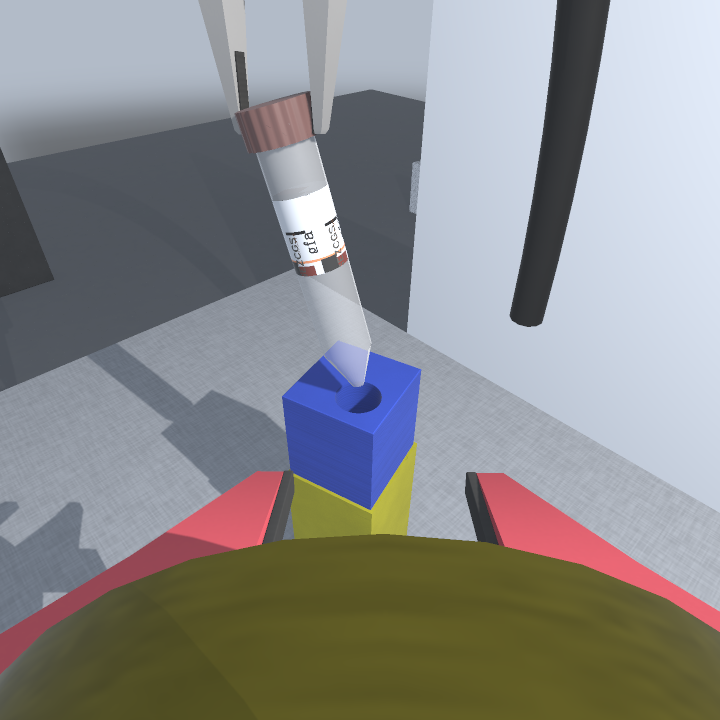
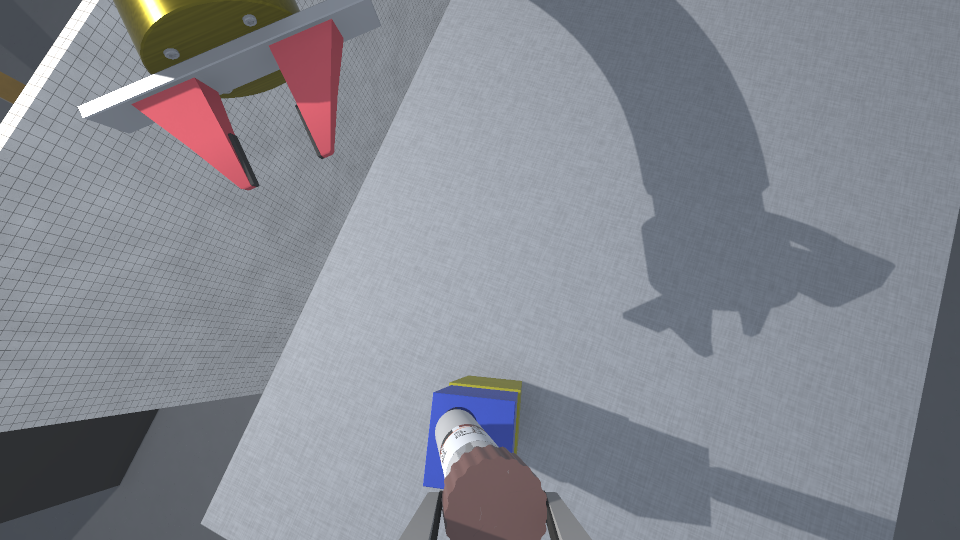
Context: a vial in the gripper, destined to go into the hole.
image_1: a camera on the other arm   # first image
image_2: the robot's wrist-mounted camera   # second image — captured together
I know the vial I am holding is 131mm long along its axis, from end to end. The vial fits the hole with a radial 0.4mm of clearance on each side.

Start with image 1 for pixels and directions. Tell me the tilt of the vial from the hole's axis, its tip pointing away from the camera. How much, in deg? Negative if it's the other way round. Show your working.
If it were straight, the vial would be seen about 49° from end-on
It's seen about 57° from end-on
Its back end leans 57 - 49 = 8° further from the camera, so its tip points nearer to the camera
=> -8
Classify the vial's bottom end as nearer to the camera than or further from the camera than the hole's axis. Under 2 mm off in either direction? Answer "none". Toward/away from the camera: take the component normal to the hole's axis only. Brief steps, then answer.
Image 1: tip at (358, 383), hole at (358, 396)
Image 2: tip at (452, 424), hole at (458, 426)
Let g be the gap along the axis, d the offset away from image 1's camera, and s the offset to the right in image 1
s ≈ -0.1 mm
In image 1 it looks 6.5 mm out along the axis: 0.73 g + 0.68 d = 6.5
In image 2 it looks -3.6 mm across the axis (right is positive): 0.93 d - 0.37 s = -3.6
Solving: g = 12.5 mm, d = -3.9 mm
=> Nearer
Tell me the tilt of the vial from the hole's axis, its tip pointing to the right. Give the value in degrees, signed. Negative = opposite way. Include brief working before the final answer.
Tip at (358, 383)
50 mm back along its center line: (331, 294)
If it were straight, that would be at (359, 298)
The difference has a component of 28.3 px to the left
At about 2.23 px/mm, that's 28.3 / 2.23 = 12.7 mm
Its back end leans asin(12.7 / 50) = 15° that way, so its tip points to the right
=> 15
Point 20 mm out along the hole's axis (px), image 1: (358, 367)
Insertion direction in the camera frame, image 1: [-0.01, 0.78, 0.63]
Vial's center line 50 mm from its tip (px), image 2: (462, 444)
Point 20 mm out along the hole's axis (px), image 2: (452, 433)
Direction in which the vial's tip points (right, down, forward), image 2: [-0.17, 0.20, 0.97]
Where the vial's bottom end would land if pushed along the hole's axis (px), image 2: (456, 420)
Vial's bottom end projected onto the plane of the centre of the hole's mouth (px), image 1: (358, 401)
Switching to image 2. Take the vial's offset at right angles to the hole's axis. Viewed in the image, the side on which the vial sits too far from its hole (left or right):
Left
